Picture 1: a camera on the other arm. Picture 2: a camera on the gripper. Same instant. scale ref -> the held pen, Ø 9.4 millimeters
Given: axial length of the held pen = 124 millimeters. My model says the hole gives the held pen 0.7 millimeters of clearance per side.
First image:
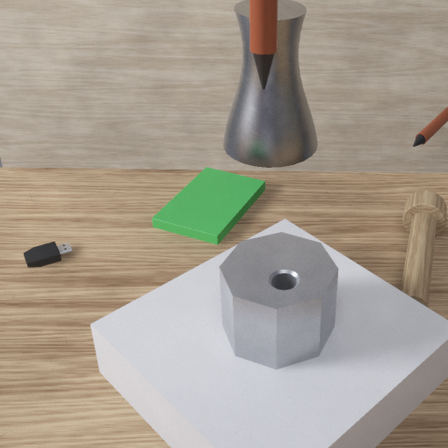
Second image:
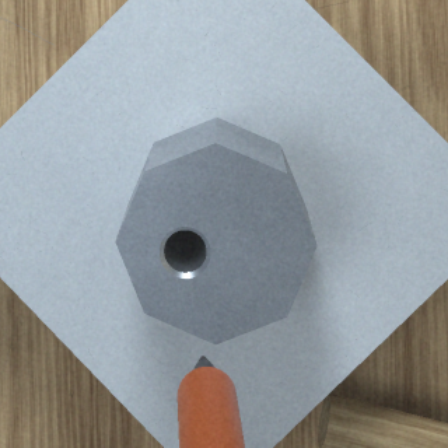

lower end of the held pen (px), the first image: (263, 88)
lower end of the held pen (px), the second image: (203, 358)
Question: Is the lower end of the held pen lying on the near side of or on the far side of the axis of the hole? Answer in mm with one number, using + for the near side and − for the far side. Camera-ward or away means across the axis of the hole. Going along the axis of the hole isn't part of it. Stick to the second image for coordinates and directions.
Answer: 8.8
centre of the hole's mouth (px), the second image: (185, 252)
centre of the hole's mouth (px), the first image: (284, 279)
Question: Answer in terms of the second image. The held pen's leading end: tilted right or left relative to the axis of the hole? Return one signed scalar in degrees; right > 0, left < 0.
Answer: -3.6
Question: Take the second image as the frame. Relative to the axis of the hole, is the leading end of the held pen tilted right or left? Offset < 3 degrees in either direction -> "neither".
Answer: left
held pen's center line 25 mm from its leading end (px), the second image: (210, 429)
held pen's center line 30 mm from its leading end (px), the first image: (263, 4)
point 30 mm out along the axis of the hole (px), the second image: (180, 295)
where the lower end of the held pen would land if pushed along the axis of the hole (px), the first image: (265, 269)
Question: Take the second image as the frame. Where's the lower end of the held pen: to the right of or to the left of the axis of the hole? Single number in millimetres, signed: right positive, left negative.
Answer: 5.5
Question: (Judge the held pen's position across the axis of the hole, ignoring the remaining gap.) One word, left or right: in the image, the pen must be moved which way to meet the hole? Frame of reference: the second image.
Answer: left
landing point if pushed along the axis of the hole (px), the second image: (210, 220)
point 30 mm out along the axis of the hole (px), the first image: (284, 220)
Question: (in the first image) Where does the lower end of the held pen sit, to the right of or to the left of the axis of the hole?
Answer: left
